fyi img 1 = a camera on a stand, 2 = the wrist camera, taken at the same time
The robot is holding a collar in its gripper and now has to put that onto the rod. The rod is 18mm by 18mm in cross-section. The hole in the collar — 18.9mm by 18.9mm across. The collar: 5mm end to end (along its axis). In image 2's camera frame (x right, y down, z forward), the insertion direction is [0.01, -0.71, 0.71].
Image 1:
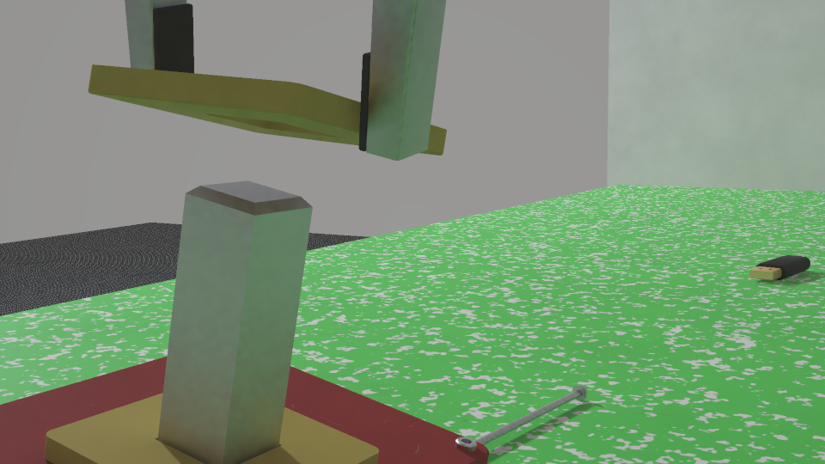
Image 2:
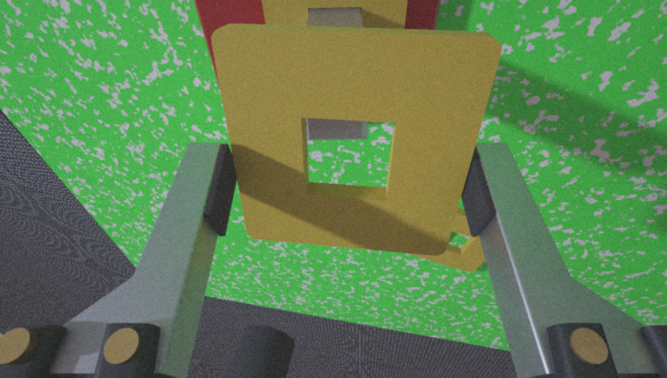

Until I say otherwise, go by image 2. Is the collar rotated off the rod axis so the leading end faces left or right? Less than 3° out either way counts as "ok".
right

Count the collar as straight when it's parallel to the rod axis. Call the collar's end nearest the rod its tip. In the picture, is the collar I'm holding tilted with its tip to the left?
No

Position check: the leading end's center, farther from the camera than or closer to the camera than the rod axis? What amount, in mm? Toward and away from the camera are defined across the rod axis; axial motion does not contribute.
0.1 mm farther

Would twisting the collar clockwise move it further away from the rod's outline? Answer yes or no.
Yes

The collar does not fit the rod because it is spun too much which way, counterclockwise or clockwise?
clockwise

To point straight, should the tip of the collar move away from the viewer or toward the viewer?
toward

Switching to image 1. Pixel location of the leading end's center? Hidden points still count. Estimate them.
[272, 125]

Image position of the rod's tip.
[251, 191]

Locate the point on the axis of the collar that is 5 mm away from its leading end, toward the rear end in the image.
[276, 100]

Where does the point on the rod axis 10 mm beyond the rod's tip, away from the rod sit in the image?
[257, 142]

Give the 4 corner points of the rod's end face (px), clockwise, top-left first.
[200, 185], [247, 180], [301, 196], [254, 202]

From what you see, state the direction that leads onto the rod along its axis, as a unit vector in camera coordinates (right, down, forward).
[-0.16, 0.96, 0.22]

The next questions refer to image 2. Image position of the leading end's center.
[348, 150]

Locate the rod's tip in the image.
[334, 116]

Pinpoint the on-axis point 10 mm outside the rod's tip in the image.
[334, 139]

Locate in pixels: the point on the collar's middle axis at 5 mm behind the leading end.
[346, 160]

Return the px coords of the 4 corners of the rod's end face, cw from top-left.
[304, 91], [363, 89], [361, 138], [309, 139]

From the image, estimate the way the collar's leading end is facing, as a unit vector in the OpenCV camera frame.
[0.12, -0.57, 0.82]

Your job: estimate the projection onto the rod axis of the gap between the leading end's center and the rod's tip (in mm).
14.0

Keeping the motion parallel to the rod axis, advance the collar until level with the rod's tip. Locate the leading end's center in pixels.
[347, 116]

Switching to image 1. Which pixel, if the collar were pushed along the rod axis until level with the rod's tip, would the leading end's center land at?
[263, 194]

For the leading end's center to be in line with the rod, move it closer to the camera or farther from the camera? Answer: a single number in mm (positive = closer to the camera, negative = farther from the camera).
-2.1

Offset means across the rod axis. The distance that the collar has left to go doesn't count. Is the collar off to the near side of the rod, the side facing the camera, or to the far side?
near
